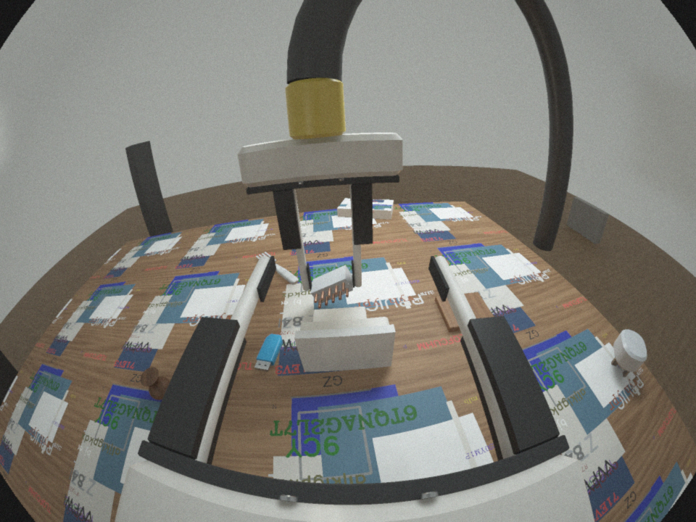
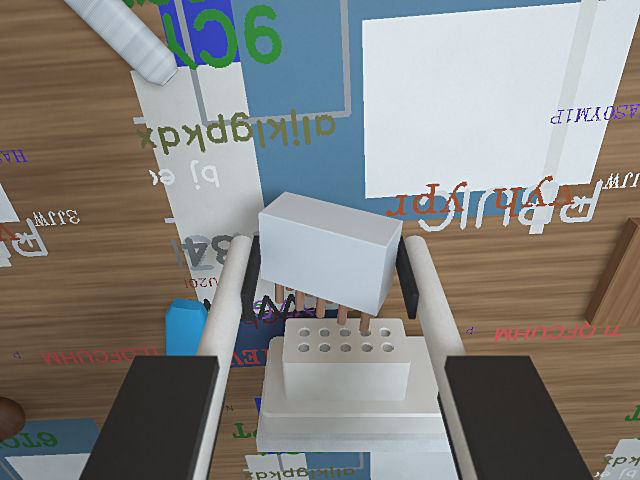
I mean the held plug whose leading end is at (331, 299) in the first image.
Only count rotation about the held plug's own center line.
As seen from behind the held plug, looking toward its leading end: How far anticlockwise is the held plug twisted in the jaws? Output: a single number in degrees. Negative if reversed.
-24.4
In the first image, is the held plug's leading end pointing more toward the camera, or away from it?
Toward
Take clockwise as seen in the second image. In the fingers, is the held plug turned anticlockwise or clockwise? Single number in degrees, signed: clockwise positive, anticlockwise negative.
24.4
